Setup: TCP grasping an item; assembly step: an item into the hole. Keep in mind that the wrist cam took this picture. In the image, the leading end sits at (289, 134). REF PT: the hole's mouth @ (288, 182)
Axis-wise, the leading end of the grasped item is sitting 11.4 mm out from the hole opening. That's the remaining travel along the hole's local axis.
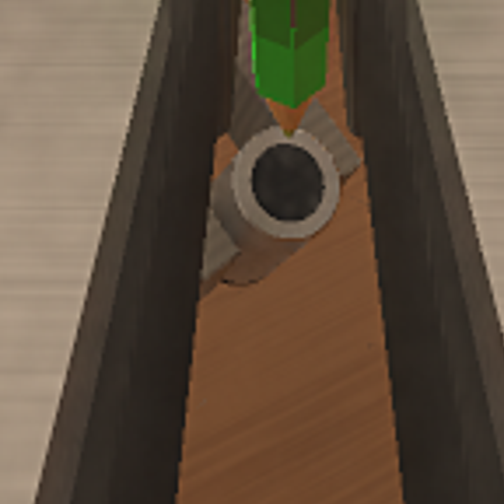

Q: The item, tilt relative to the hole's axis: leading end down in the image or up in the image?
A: Down
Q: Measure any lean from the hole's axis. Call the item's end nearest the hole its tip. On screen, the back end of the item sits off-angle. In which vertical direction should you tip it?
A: Down
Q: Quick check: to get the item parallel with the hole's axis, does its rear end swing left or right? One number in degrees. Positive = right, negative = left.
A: 16
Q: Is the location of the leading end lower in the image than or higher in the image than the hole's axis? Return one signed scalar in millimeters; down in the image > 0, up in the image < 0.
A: -3.4
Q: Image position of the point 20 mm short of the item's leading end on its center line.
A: (288, 79)
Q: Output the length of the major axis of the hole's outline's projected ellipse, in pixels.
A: 80 px
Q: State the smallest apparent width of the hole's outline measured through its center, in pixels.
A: 72 px
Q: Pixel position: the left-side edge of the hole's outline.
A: (250, 179)
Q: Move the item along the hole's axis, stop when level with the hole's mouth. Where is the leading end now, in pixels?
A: (268, 157)
